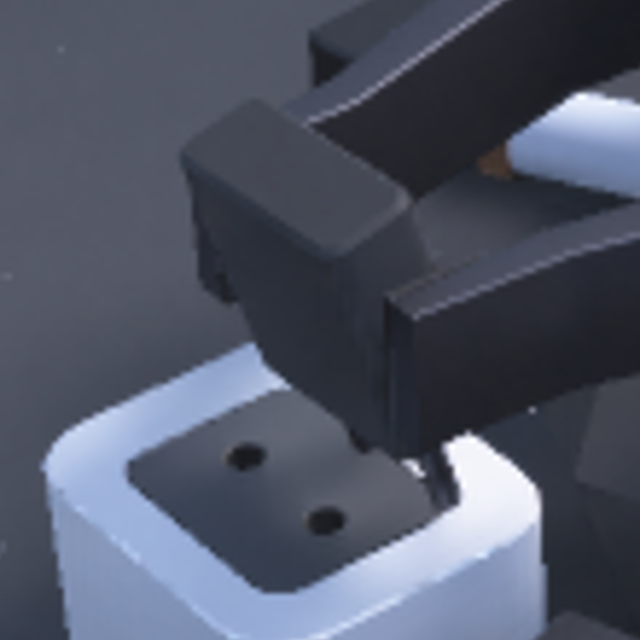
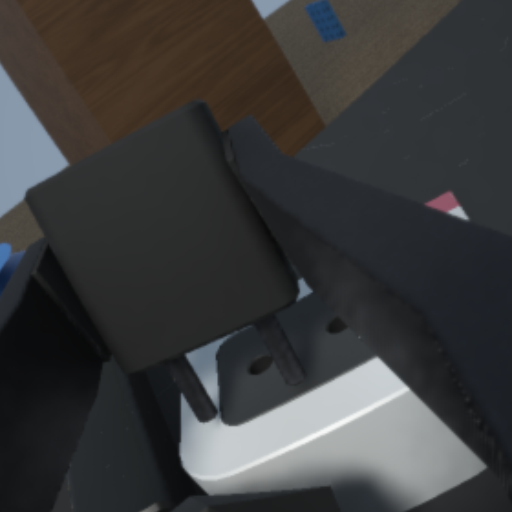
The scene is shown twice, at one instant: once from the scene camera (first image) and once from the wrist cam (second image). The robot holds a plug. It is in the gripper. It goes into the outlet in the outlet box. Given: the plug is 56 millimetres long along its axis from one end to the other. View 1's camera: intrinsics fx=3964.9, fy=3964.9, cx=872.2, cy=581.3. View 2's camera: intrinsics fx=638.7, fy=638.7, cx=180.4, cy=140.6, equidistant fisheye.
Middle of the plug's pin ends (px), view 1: (408, 473)
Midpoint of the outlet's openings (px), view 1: (284, 487)
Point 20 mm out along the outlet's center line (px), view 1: (273, 373)
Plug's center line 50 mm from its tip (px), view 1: (303, 206)
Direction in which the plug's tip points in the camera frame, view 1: [0.19, 0.68, 0.71]
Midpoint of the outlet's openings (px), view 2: (299, 343)
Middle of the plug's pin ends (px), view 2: (252, 399)
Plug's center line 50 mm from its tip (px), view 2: (128, 174)
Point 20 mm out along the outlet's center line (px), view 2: (253, 275)
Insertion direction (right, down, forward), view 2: [0.53, 0.81, 0.24]
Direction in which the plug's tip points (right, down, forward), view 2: [0.47, 0.88, 0.03]
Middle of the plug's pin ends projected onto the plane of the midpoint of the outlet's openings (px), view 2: (258, 407)
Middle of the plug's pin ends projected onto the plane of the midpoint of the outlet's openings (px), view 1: (409, 487)

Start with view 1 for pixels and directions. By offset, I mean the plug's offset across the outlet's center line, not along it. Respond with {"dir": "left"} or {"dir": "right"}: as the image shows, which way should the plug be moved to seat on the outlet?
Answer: {"dir": "left"}

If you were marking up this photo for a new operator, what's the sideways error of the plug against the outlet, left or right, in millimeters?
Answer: Right, 17.3 mm

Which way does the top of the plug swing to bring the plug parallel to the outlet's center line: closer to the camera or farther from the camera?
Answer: Farther

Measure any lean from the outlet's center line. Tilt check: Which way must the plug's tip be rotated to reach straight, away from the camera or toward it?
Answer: The tip must be rotated 5° toward the camera.

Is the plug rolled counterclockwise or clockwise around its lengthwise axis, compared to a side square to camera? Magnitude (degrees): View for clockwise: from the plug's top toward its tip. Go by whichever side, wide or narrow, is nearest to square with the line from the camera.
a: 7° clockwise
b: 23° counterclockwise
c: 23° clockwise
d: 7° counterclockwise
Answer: b

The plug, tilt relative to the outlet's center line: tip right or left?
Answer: Right

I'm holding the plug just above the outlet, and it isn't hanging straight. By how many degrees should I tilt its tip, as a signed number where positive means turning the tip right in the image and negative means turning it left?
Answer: -13°
